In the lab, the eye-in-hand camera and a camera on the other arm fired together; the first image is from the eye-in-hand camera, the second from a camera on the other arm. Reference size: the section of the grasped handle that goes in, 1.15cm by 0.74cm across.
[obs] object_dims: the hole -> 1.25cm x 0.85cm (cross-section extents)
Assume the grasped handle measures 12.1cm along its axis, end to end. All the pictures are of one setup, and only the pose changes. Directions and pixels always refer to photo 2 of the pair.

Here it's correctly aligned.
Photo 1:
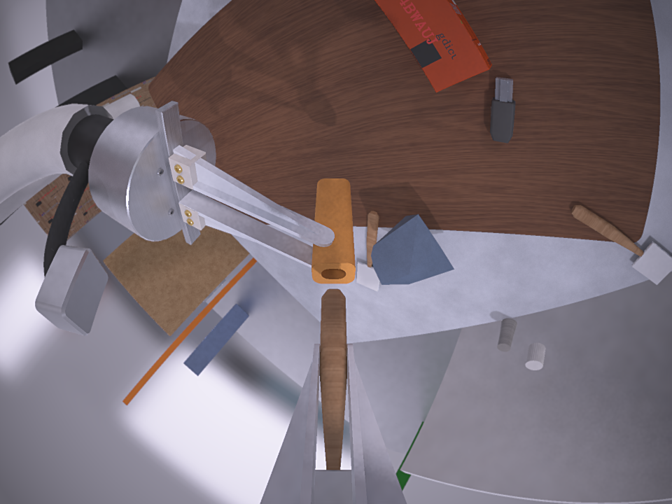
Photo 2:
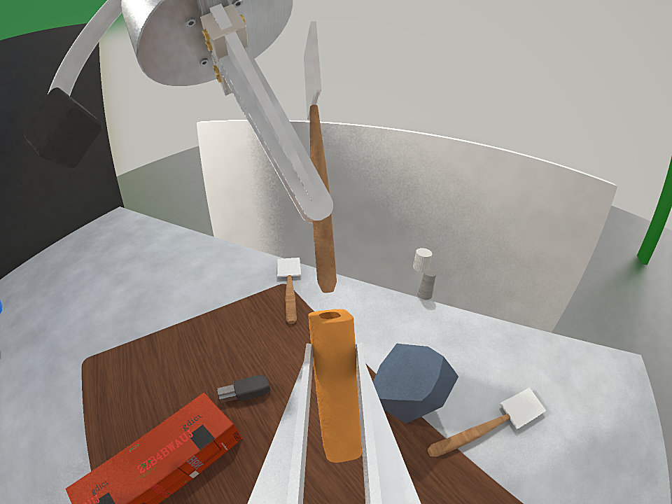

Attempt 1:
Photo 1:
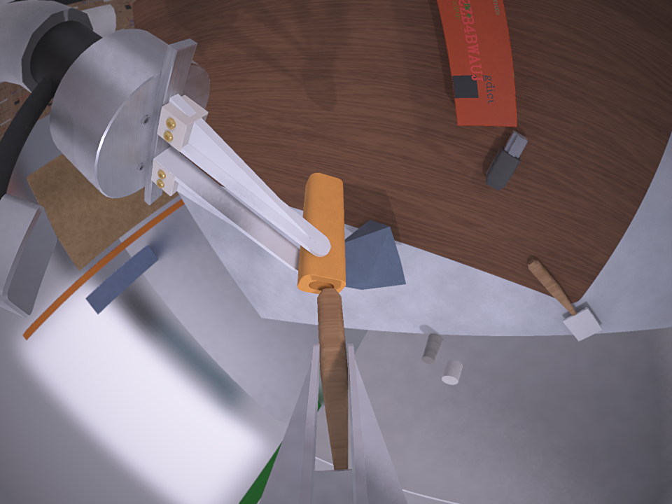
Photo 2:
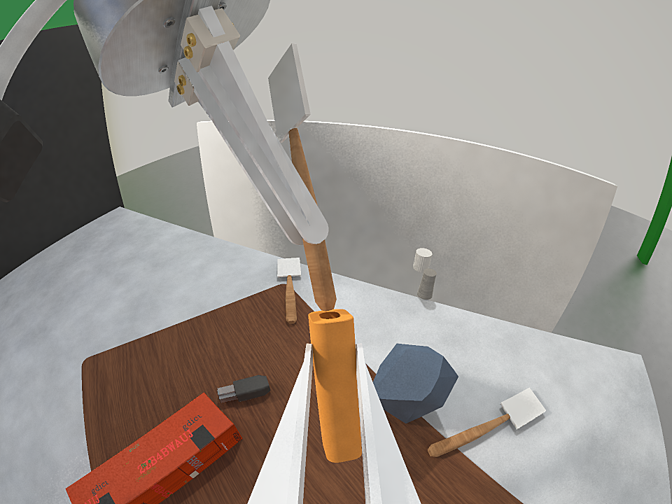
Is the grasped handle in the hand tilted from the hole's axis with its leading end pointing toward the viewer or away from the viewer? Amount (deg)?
0°

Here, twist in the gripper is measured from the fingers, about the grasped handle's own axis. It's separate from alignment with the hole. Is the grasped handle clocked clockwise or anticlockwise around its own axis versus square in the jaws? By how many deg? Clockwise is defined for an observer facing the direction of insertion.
0°

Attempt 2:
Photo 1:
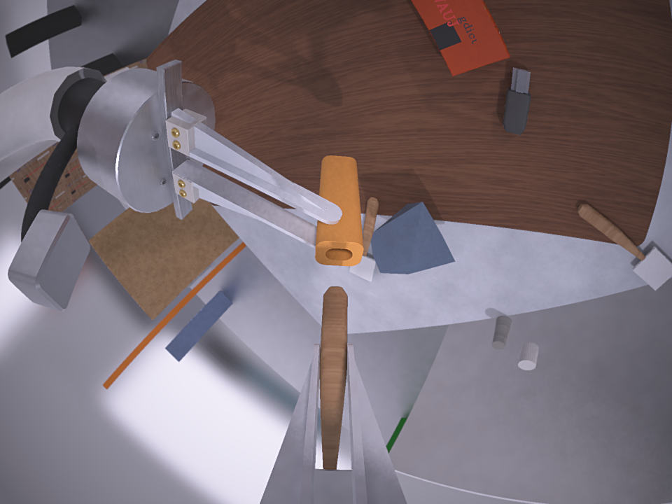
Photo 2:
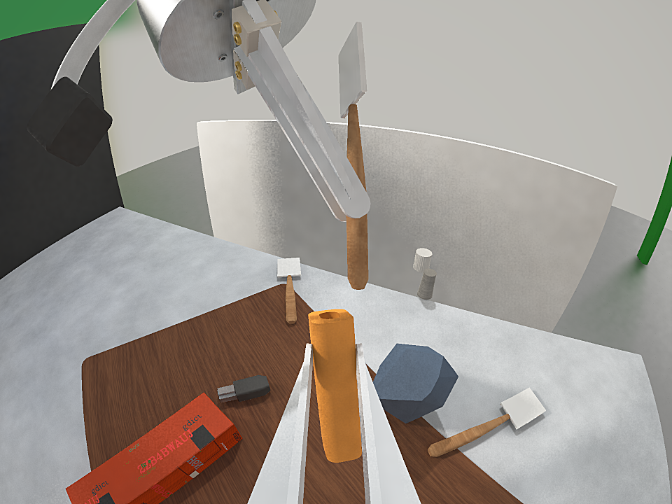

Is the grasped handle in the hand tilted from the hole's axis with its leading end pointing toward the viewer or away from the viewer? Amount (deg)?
0°

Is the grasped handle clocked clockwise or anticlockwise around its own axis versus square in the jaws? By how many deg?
0°
